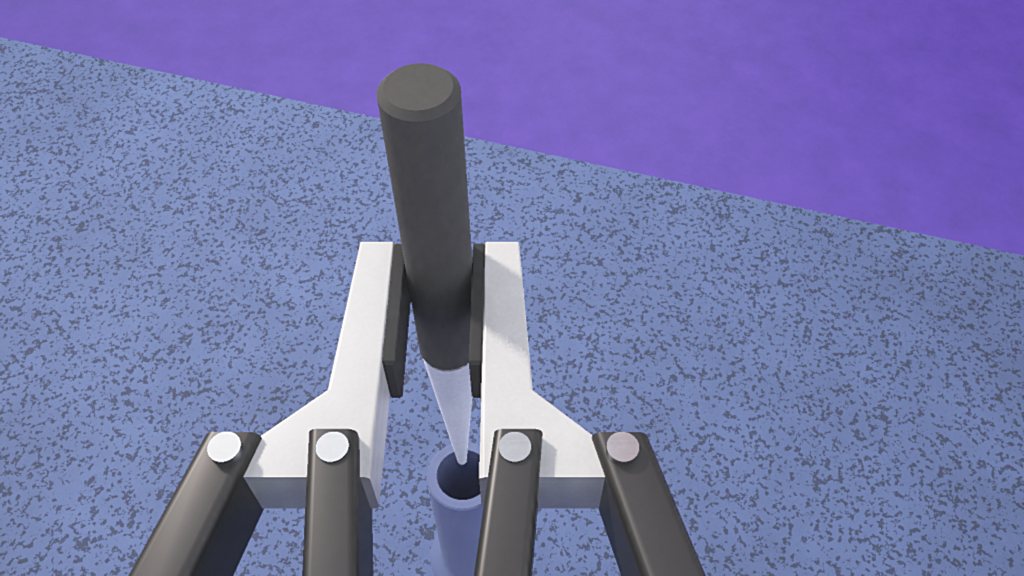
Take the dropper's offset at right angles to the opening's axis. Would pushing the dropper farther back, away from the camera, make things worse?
Yes
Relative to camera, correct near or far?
Near
